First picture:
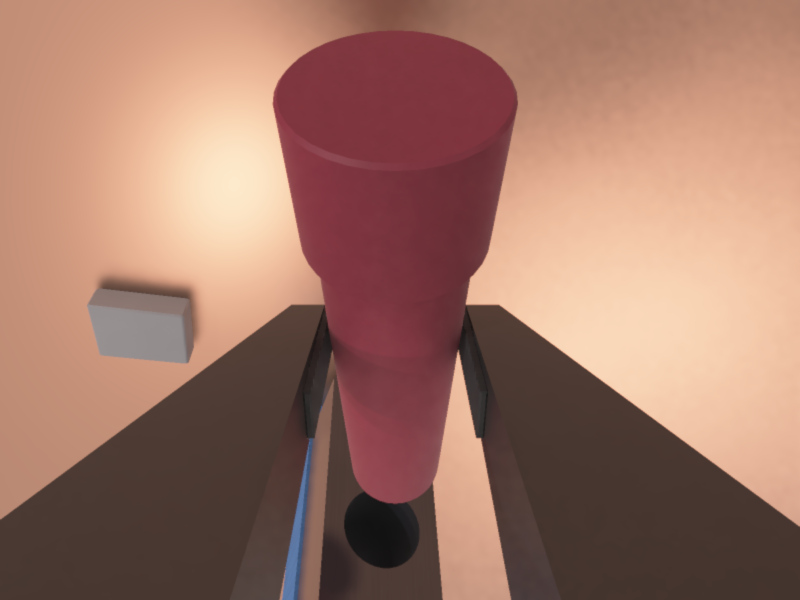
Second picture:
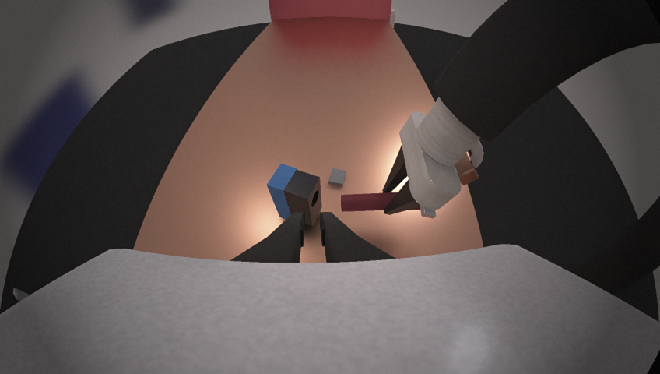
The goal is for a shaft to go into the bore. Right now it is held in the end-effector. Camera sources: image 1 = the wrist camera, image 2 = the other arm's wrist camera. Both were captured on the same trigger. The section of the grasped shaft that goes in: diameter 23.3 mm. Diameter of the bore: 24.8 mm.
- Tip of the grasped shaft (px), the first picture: (395, 459)
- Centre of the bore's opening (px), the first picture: (382, 526)
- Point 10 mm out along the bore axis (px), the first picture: (392, 512)
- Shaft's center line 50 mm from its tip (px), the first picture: (395, 363)
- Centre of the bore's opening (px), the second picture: (315, 198)
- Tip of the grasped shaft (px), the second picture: (341, 203)
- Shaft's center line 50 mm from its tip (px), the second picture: (378, 201)
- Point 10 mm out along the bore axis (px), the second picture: (321, 200)
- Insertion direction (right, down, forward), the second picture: [-0.92, -0.31, 0.25]
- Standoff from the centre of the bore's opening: 36.2 mm
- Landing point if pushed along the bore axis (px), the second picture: (317, 194)
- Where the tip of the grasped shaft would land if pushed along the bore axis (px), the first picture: (358, 518)
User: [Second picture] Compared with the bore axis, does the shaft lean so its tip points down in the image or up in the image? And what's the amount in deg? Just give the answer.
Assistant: Down, 21 deg
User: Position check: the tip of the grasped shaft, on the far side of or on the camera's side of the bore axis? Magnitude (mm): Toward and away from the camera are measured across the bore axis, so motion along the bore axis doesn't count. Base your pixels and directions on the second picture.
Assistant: Far side, 5.2 mm
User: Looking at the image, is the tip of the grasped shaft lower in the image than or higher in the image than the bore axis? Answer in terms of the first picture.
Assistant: Higher
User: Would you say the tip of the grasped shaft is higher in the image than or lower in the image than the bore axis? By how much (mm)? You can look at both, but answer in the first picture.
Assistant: Higher, 1.4 mm
